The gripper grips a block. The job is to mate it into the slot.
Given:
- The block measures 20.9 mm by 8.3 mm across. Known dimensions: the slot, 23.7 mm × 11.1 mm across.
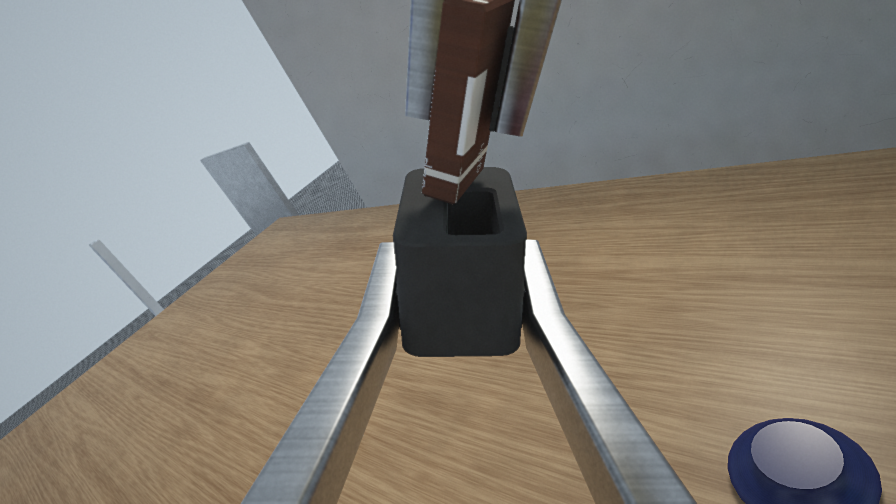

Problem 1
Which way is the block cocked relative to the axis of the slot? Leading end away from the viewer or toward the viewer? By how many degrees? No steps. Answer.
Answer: 6° away

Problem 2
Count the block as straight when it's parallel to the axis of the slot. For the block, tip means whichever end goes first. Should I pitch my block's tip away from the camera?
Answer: No.

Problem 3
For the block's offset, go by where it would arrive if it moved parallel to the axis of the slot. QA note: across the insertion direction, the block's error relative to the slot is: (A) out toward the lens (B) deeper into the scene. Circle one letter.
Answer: B

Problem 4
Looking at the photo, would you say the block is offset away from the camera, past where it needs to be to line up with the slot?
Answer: Yes

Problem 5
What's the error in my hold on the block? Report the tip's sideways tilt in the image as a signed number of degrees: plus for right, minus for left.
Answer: -9°

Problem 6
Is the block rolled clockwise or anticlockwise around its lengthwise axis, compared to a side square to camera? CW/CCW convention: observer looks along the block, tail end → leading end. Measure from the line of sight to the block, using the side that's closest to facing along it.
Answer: clockwise

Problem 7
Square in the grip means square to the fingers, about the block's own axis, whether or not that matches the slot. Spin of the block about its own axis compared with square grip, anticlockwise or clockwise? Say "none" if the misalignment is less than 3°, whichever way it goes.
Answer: clockwise

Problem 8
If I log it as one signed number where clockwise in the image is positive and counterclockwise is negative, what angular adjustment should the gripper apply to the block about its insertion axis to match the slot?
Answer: -21°

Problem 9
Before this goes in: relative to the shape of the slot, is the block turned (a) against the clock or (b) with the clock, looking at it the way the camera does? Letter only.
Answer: b

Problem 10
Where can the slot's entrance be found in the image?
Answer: (471, 209)

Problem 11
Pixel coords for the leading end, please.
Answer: (453, 183)

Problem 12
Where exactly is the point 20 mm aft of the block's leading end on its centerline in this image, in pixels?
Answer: (466, 101)

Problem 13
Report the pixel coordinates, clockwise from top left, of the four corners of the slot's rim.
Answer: (447, 189), (492, 188), (501, 232), (446, 233)

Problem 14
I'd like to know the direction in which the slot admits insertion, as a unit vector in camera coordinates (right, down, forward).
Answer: [0.02, 0.87, 0.49]

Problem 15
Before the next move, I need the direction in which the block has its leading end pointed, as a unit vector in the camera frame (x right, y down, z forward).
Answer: [-0.13, 0.80, 0.58]

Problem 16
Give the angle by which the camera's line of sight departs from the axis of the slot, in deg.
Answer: 66

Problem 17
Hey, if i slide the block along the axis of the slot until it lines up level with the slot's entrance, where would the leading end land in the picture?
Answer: (453, 191)

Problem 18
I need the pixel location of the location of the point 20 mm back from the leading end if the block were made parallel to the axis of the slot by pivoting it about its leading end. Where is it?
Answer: (452, 97)

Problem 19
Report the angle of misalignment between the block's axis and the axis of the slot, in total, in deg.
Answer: 11
